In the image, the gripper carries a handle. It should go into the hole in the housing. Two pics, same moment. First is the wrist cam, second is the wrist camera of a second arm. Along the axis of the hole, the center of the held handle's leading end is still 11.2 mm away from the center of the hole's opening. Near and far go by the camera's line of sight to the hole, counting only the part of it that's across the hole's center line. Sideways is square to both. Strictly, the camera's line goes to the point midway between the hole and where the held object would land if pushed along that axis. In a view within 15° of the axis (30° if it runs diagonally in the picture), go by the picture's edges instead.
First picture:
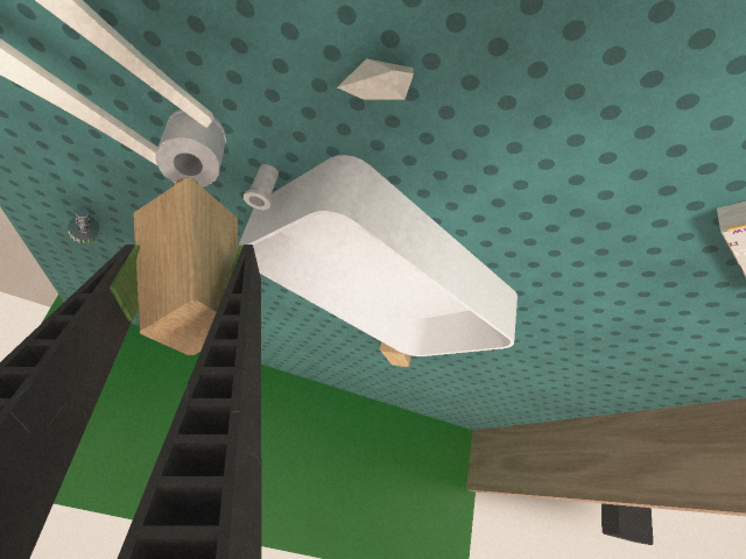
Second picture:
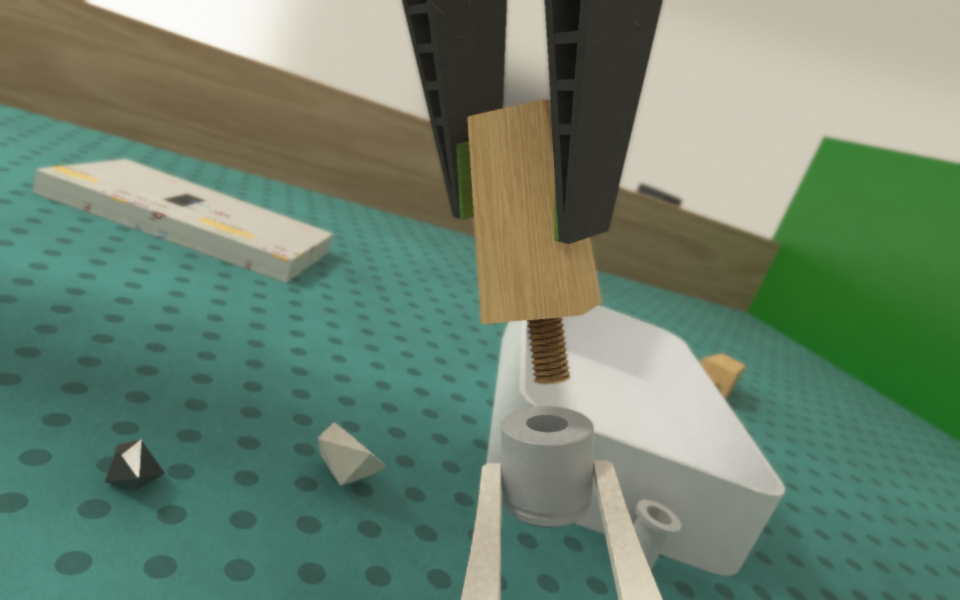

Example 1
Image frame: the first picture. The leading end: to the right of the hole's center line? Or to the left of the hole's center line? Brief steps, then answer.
Leading end at (186, 187), hole at (188, 164)
Gap along the axis ≈ 11.2 mm
Pushed straight in, it lands at (191, 169)
Its miss has a component of 4.4 px right
Scale that way ≈ 2.71 px/mm
Offset = 4.4 / 2.71 = 1.6 mm
=> Right
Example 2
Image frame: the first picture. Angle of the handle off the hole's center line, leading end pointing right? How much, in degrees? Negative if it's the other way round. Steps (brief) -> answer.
Leading end at (186, 187)
50 mm back along its center line: (190, 282)
If it were straight, that would be at (159, 285)
The difference has a component of 28.7 px right
At about 3.36 px/mm, that's 28.7 / 3.36 = 8.5 mm
Its back end leans asin(8.5 / 50) = 10° that way, so its leading end points left
=> -10
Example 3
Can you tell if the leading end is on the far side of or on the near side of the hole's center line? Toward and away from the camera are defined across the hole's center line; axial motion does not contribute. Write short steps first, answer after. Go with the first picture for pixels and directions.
The first picture: leading end at (186, 187), hole at (188, 164)
The second picture: leading end at (552, 380), hole at (547, 423)
Let g be the gap along the axis, d the offset away from the first picture's camera, and s the offset to the right in the first picture
s ≈ 1.6 mm
In the first picture it looks 8.5 mm out along the axis: 0.62 g + 0.78 d - 0.01 s = 8.5
In the second picture it looks 11.1 mm out along the axis: 0.91 g + 0.14 d + 0.38 s = 11.1
Solving: g = 11.2 mm, d = 2.0 mm
=> Far side
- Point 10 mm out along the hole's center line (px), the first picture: (183, 180)
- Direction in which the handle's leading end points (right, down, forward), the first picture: [-0.28, -0.75, 0.60]
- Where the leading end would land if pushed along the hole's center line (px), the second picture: (552, 420)
